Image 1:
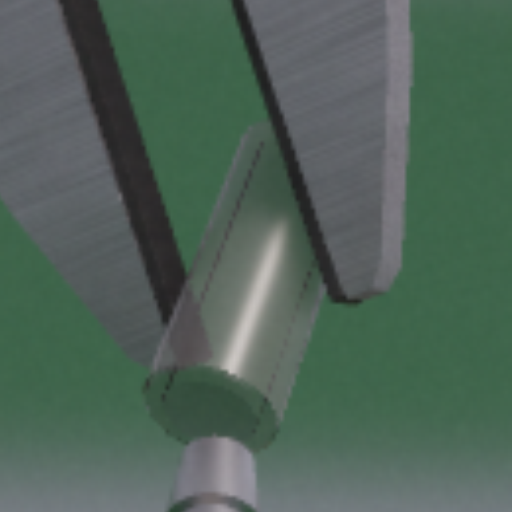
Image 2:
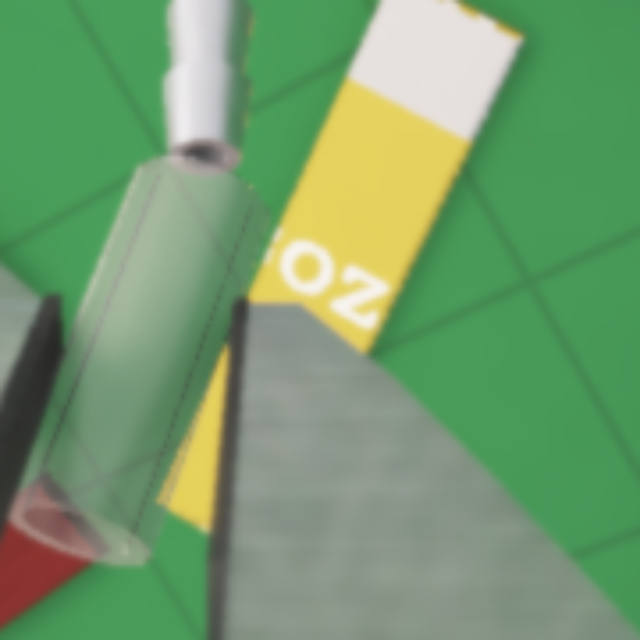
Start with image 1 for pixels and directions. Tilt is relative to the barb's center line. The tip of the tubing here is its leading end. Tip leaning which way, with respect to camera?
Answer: Away from the camera.
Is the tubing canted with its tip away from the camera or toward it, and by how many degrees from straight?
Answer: Tip away from the camera, 9°
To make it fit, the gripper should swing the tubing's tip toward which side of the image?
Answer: Right
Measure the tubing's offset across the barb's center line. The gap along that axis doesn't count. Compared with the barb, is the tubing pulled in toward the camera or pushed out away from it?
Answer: Pulled in
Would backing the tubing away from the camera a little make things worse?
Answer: No
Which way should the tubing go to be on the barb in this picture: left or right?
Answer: right
